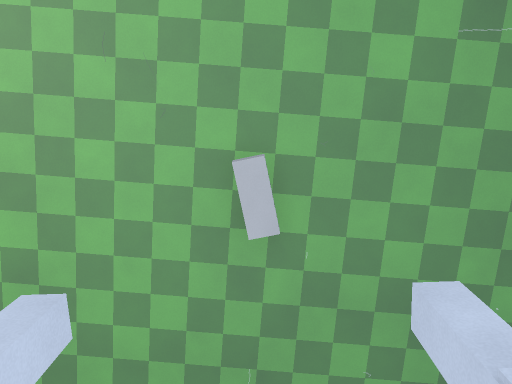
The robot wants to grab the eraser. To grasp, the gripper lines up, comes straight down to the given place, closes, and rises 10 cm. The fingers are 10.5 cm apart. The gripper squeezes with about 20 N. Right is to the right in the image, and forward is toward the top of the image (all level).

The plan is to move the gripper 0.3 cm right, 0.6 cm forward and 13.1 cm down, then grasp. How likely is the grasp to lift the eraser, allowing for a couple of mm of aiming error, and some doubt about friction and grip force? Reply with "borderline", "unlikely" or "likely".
borderline
